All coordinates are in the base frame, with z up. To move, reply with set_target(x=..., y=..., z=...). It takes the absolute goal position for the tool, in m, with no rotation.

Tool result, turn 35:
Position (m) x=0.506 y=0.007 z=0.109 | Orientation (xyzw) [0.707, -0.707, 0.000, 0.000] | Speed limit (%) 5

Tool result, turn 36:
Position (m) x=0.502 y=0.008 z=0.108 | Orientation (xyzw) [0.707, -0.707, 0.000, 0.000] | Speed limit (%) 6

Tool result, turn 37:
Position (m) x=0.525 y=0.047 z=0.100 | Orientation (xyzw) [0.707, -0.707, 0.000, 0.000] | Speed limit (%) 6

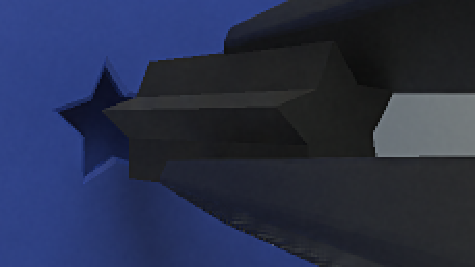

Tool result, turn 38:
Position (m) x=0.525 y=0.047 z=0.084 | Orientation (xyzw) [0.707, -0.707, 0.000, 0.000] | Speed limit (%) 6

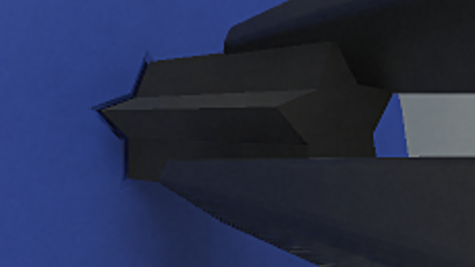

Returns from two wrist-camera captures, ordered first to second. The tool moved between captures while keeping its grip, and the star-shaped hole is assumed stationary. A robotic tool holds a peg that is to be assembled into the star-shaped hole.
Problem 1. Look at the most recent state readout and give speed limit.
6%
